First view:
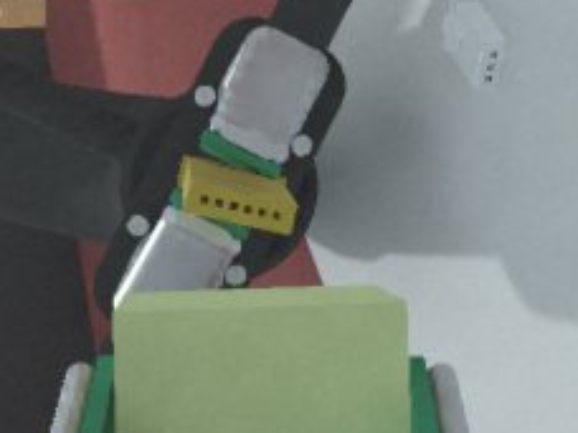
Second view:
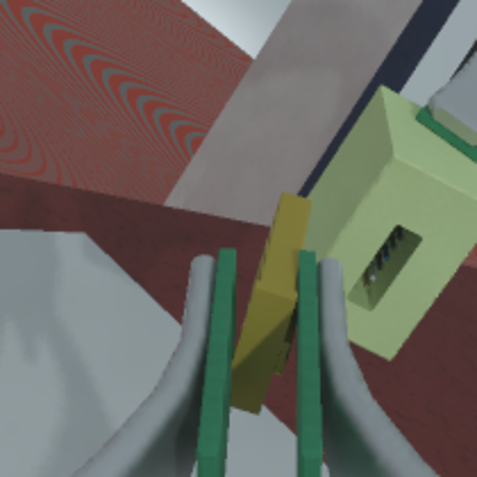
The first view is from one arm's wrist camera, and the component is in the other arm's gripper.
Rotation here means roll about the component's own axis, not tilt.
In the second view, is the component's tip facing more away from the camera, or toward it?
Away
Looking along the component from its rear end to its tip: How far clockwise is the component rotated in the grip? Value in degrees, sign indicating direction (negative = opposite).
15
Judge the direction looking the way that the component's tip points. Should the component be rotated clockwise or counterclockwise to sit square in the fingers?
Counterclockwise
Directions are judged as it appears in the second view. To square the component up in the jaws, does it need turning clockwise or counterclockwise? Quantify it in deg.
15° counterclockwise
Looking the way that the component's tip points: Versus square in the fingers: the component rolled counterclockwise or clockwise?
Clockwise
